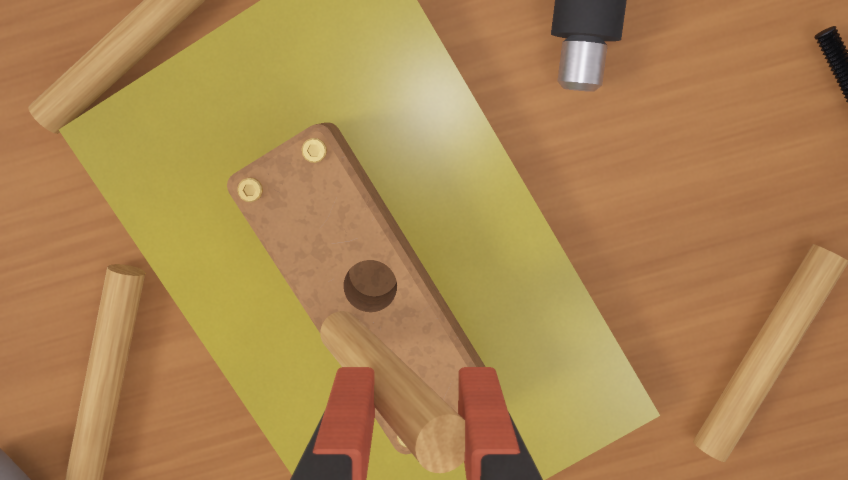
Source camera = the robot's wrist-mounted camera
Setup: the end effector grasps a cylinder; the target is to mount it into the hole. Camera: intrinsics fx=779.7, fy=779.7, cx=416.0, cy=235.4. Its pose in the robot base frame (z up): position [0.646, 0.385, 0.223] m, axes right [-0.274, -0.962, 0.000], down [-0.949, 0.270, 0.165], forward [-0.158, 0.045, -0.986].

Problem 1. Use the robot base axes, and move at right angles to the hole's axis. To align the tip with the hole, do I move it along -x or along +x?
+x

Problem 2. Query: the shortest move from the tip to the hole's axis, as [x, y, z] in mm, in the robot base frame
[8.2, -9.8, 0.0]

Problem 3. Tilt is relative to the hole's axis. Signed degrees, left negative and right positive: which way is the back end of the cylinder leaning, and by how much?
+20°

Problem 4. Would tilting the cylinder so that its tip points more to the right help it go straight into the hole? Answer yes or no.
yes

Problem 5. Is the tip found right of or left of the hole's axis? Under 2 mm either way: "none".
Left

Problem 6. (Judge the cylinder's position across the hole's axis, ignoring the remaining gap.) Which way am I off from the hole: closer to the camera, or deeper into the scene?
Deeper into the scene.

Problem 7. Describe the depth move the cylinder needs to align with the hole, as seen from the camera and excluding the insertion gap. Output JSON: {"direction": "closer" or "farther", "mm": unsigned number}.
{"direction": "closer", "mm": 12.2}

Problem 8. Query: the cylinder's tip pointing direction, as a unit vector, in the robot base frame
[0.11, 0.33, -0.94]

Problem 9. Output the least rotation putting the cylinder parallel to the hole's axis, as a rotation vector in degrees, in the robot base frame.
[-19, 6, 0]

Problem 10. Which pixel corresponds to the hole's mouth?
(370, 286)

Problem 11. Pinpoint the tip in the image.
(340, 331)

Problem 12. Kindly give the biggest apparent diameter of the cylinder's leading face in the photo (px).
42 px

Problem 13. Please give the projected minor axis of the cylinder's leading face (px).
38 px

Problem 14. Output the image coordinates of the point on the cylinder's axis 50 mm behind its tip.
(409, 405)

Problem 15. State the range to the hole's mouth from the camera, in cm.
19.6 cm

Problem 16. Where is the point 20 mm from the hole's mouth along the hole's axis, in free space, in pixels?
(365, 306)

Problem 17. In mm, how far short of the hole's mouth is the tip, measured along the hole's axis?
Unclear from nearly end-on: probably 0 to 18 mm. A look from the side would help.

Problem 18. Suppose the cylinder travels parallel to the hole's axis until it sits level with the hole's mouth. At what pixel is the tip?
(342, 327)

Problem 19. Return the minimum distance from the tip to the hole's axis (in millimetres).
12.7 mm
